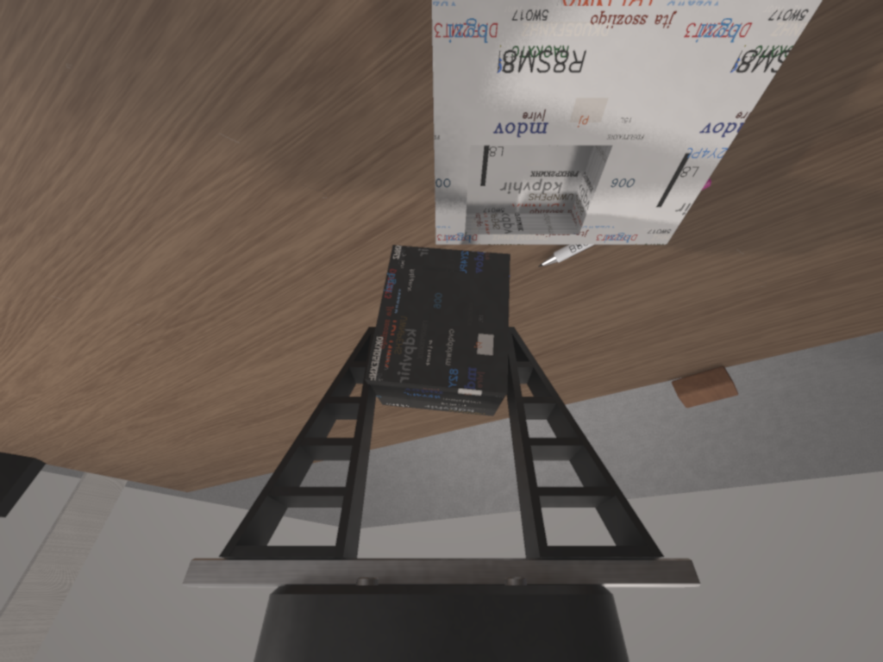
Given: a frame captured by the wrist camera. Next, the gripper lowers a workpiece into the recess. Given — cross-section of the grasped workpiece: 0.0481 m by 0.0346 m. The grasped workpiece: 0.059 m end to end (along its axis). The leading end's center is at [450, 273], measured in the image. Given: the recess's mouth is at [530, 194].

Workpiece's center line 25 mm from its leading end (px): [445, 322]

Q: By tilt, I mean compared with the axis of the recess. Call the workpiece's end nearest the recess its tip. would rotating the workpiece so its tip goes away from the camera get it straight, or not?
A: yes
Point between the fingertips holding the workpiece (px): [441, 335]

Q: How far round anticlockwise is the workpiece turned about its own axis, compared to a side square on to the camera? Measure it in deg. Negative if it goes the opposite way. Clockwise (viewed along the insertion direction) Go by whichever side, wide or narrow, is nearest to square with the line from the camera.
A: 3
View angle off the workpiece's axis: 55°

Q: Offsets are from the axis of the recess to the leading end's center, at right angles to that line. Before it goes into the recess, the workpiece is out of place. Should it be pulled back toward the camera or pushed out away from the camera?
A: Pulled back

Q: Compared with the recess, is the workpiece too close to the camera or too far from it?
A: Too far
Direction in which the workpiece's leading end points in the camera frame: [0.10, -0.90, 0.43]

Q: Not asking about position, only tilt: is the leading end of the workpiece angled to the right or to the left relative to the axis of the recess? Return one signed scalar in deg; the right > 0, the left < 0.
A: 8

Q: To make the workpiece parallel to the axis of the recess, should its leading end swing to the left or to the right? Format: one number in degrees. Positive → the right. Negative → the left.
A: -8
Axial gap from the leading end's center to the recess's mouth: 21 mm
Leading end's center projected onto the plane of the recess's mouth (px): [449, 243]
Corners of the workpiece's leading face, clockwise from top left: [394, 244], [508, 253], [497, 296], [403, 288]
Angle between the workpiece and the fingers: 13°
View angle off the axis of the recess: 33°
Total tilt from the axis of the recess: 13°
